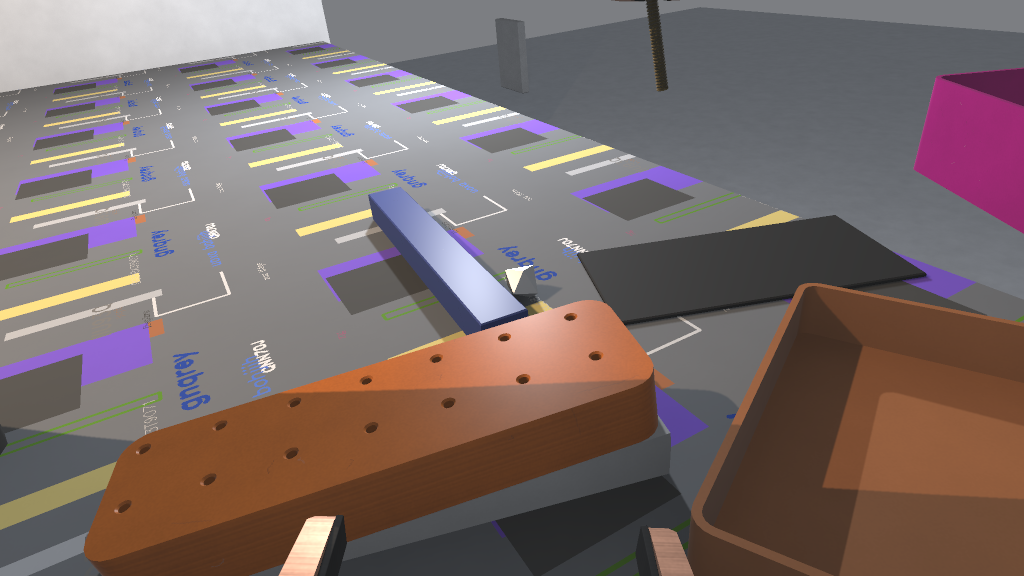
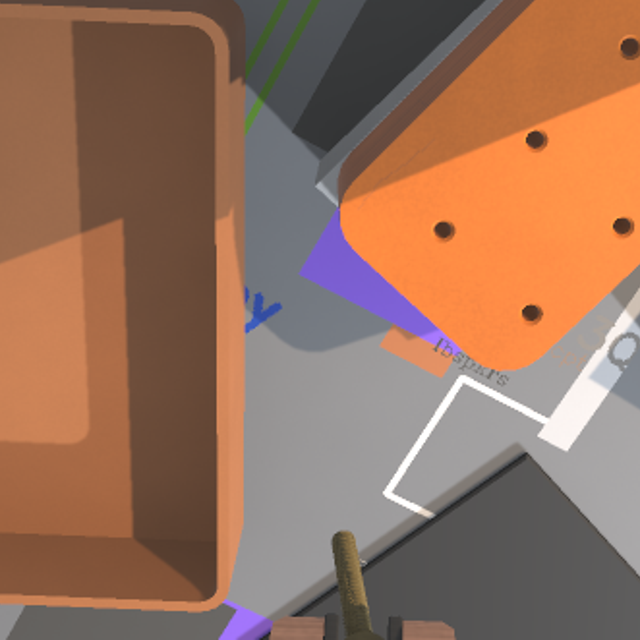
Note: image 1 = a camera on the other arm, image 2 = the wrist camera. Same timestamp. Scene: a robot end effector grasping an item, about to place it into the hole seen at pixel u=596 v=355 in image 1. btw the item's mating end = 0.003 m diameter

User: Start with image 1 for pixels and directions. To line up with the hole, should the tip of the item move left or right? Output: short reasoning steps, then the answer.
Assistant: Tip at (662, 89), hole at (596, 355)
Gap along the axis ≈ 75.1 mm
Pushed straight in, it lands at (677, 335)
Its miss has a component of 83.0 px right
Scale that way ≈ 3.34 px/mm
Offset = 83.0 / 3.34 = 24.9 mm
Answer: Left
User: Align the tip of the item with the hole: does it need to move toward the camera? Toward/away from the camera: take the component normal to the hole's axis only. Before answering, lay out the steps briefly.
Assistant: Image 1: tip at (662, 89), hole at (596, 355)
Image 2: tip at (343, 540), hole at (442, 231)
Let g be the gap along the axis, d the offset away from image 1's camera, and s the offset to the right in image 1
s ≈ 24.8 mm
In image 1 it looks 61.7 mm out along the axis: 0.78 g + 0.62 d - 0.05 s = 61.7
In image 2 it looks 31.5 mm out along the axis: 0.31 g + 0.95 d + 0.08 s = 31.5
Solving: g = 75.6 mm, d = 6.4 mm
Answer: Yes
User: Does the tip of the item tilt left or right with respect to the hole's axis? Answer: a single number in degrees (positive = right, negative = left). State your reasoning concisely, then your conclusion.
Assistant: Tip at (662, 89)
10 mm back along its center line: (657, 47)
If it were straight, that would be at (660, 47)
The difference has a component of 2.5 px left
At about 4.39 px/mm, that's 2.5 / 4.39 = 0.6 mm
Its back end leans asin(0.6 / 10) = 3° that way, so its tip points right
Answer: 3
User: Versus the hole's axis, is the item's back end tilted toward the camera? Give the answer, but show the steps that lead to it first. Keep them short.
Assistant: If it were straight, the item would be seen about 74° from end-on
It's seen about 76° from end-on
Its back end leans 76 - 74 = 2° away from the camera, so its tip points toward the camera
Answer: No
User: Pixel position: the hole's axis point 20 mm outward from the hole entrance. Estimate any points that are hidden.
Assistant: (588, 301)
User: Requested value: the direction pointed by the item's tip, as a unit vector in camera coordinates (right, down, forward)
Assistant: [0.23, 0.85, 0.46]
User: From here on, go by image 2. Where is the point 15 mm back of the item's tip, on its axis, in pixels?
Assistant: (356, 615)
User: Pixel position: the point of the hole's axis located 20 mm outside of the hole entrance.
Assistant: (455, 266)
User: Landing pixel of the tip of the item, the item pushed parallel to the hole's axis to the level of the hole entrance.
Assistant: (333, 318)
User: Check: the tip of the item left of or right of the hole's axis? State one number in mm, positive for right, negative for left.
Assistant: -22.3
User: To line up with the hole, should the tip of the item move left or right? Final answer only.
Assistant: Right
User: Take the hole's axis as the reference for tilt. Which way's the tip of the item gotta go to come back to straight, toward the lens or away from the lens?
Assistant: Away
